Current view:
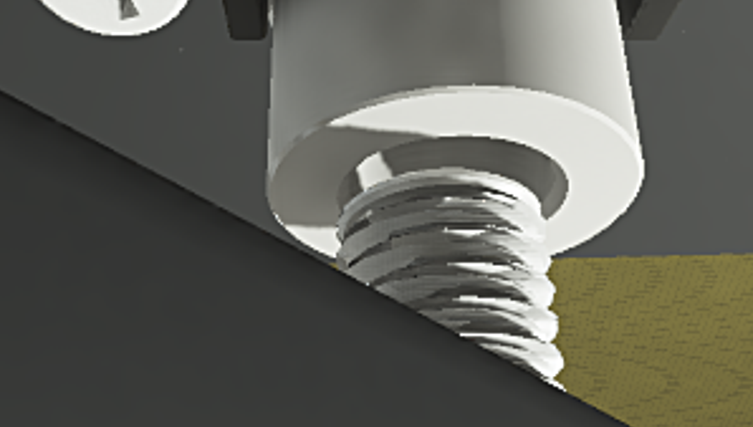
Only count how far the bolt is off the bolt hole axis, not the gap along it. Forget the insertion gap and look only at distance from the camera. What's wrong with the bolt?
Too close to the camera.

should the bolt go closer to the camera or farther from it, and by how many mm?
farther from the camera, 2.2 mm

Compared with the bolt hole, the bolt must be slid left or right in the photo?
Right

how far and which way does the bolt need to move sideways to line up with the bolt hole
1.4 mm right
